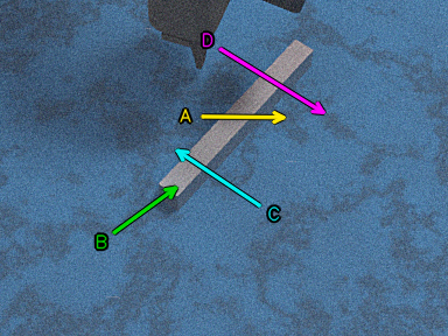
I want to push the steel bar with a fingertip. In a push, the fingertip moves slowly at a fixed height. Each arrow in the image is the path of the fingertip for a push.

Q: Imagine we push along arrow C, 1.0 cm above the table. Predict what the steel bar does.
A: It slides, and turns clockwise by about 20° (seen from above).

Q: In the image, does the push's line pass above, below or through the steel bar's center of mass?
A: Below it

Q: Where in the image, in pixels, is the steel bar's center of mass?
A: [238, 121]

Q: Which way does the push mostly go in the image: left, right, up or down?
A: left
